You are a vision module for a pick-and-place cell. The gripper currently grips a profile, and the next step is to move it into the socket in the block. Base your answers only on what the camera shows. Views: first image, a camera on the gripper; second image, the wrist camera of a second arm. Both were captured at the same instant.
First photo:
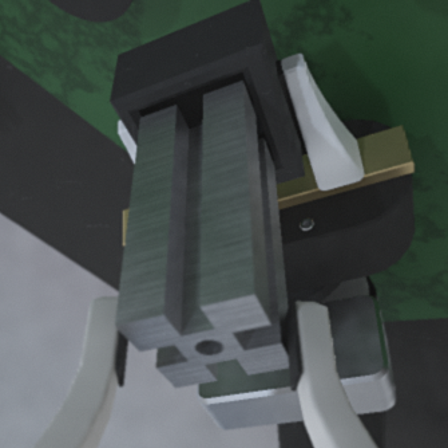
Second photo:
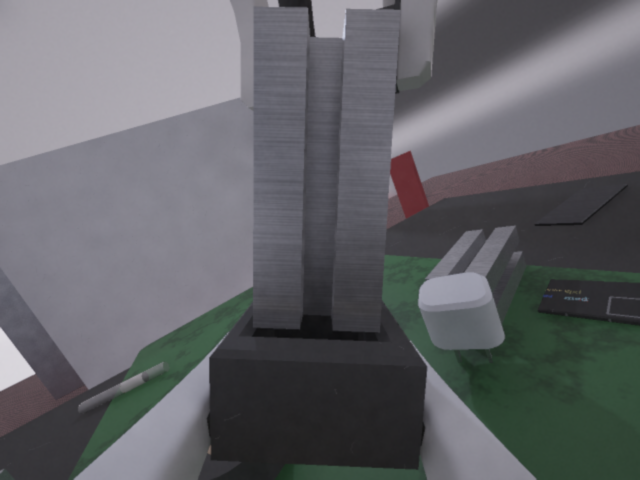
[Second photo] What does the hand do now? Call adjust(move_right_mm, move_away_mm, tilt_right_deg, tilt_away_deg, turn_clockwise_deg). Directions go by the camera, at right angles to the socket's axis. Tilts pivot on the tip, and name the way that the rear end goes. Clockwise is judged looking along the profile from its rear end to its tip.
adjust(-0.3, 0.0, 0, 0, 0)

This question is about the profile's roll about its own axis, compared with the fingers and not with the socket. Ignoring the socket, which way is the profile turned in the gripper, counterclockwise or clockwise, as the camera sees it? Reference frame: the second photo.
It's turned counterclockwise in the gripper.

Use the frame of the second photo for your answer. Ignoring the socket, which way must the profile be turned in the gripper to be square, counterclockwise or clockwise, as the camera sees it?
It must be turned clockwise in the gripper.
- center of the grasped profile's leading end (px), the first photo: x=210, y=143
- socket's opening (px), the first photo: x=209, y=141
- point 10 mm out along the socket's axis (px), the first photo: x=209, y=163
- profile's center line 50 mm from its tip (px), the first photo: x=209, y=278
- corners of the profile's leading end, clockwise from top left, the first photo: x=140, y=117, x=242, y=80, x=274, y=166, x=183, y=194
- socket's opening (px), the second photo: x=316, y=309
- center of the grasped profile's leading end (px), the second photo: x=317, y=305
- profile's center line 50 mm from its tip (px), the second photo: x=323, y=130
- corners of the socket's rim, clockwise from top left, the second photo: x=274, y=290, x=360, y=293, x=380, y=337, x=249, y=332
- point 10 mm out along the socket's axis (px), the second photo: x=317, y=276
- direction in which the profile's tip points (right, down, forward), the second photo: [-0.03, 0.99, 0.11]
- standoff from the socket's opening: 1.0 mm
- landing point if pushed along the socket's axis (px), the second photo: x=317, y=309
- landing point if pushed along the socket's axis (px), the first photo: x=210, y=140

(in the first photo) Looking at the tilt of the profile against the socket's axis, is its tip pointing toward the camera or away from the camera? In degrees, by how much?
toward, 0.1°
